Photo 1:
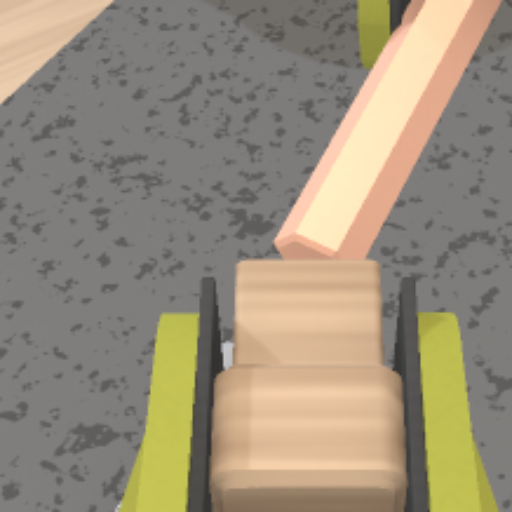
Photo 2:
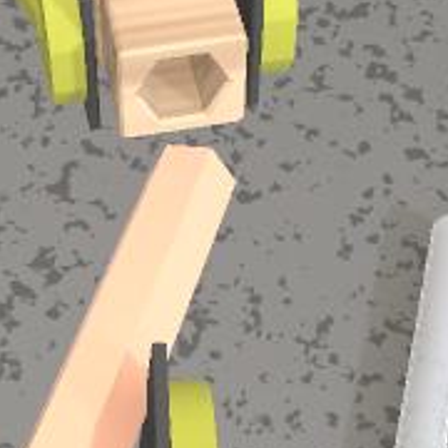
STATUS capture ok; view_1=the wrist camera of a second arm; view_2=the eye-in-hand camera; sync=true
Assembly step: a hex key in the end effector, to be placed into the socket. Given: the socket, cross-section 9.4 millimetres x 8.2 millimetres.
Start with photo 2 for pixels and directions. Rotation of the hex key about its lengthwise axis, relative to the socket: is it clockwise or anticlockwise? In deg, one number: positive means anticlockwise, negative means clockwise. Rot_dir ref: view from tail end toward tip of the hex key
+6
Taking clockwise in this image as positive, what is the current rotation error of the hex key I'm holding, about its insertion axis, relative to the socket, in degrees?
-6°
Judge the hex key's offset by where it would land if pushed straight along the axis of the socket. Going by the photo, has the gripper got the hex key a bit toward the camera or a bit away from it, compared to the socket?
A bit away from the camera, 4.7 mm.
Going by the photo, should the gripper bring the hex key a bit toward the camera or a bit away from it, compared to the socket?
A bit toward the camera, 4.7 mm.
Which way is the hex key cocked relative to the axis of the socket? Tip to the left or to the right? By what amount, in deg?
Right, 24°
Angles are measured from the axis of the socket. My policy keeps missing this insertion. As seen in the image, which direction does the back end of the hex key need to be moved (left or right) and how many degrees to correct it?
Right, 24 degrees
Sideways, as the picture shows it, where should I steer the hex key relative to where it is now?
Further right
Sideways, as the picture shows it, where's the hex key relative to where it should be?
Too far left
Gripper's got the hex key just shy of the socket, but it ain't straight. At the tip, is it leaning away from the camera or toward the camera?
Away
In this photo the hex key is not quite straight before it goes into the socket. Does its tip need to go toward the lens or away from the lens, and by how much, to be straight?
Toward the lens, 14°
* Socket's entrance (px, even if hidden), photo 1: (308, 295)
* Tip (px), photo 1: (311, 264)
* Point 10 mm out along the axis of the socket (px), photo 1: (308, 214)
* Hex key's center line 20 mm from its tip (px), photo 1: (391, 118)
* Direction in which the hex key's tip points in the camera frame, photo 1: [-0.44, 0.80, -0.41]
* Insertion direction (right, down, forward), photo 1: [0.00, 0.81, -0.59]
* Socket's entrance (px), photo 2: (183, 90)
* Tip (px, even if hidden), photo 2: (193, 174)
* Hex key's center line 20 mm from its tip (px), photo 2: (139, 303)
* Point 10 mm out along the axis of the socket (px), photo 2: (202, 158)
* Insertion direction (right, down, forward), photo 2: [-0.15, -0.80, 0.59]
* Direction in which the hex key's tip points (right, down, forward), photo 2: [0.31, -0.69, 0.65]
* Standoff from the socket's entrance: 7.4 mm
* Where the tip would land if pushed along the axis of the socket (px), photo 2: (180, 125)
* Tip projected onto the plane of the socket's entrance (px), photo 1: (311, 324)
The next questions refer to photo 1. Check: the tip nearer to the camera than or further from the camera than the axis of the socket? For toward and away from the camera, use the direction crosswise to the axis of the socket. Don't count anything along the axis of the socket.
Further
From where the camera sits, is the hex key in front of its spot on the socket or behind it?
behind
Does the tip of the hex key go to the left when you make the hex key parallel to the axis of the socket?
No
